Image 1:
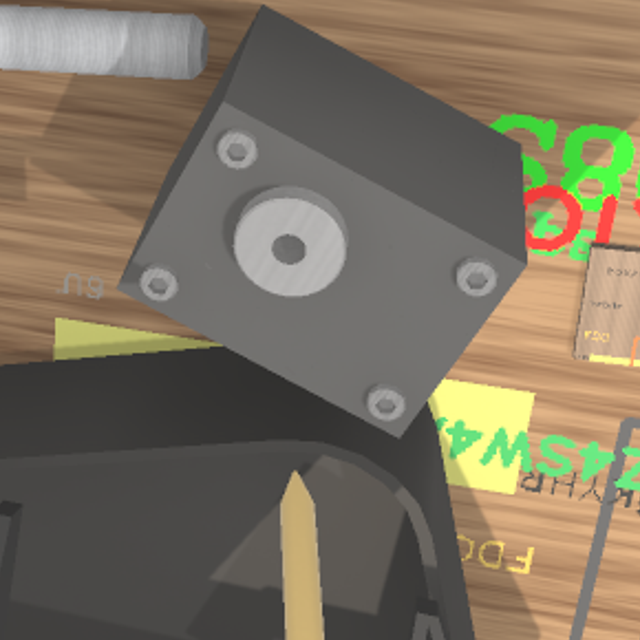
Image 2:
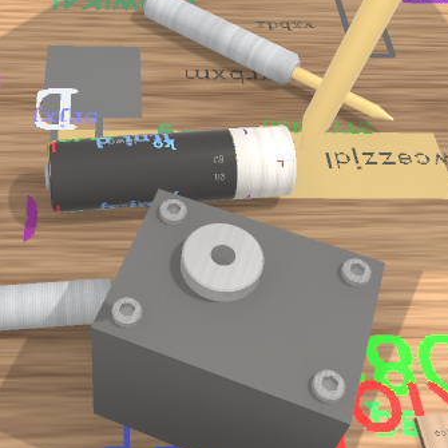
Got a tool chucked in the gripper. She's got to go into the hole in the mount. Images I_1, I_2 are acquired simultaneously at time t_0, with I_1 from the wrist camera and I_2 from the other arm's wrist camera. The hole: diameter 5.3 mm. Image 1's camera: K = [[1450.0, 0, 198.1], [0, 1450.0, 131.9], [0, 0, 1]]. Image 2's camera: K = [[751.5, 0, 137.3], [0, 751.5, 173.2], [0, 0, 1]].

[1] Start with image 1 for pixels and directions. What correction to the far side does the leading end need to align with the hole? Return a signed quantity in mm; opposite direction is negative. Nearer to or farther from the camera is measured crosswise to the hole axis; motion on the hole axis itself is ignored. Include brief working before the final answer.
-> Image 1: leading end at (295, 473), hole at (288, 249)
Image 2: leading end at (301, 148), hole at (223, 255)
Let g be the gap along the axis, d the offset away from image 1's camera, and s the offset to the right in image 1
s ≈ 7.4 mm
In image 1 it looks 27.5 mm out along the axis: 0.51 g + 0.86 d - 0.03 s = 27.5
In image 2 it looks 19.3 mm out along the axis: 0.57 g - 0.81 d + 0.15 s = 19.3
Solving: g = 42.2 mm, d = 7.2 mm
Answer: -7.2
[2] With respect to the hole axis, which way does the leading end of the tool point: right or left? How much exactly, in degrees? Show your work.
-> Leading end at (295, 473)
20 mm back along its center line: (301, 586)
If it were straight, that would be at (274, 581)
The difference has a component of 27.3 px right
At about 8.71 px/mm, that's 27.3 / 8.71 = 3.1 mm
Its back end leans asin(3.1 / 20) = 9° that way, so its leading end points left
Answer: Left, 9 degrees
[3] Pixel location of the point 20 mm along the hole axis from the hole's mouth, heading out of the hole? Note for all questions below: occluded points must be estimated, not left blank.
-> (271, 319)
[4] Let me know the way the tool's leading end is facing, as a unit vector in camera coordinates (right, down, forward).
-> [0.02, -0.44, 0.90]
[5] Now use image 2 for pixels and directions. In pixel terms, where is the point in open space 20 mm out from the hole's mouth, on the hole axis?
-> (235, 195)
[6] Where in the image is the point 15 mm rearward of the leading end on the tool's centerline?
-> (338, 80)
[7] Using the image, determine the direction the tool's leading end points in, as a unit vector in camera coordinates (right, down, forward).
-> [-0.19, 0.63, 0.75]
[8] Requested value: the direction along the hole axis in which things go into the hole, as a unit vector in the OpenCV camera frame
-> [-0.03, 0.65, 0.76]
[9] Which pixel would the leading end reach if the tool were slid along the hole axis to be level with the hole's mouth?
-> (260, 288)
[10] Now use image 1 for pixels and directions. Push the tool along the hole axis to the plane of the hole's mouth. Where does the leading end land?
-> (327, 300)
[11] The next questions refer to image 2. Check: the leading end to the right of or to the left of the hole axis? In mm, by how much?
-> Right, 8.9 mm
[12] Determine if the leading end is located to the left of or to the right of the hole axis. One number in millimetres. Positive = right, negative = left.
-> 8.9
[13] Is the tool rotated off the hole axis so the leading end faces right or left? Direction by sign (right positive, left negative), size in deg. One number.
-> -9
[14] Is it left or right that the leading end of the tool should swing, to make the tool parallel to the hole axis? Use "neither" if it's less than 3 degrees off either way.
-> Right
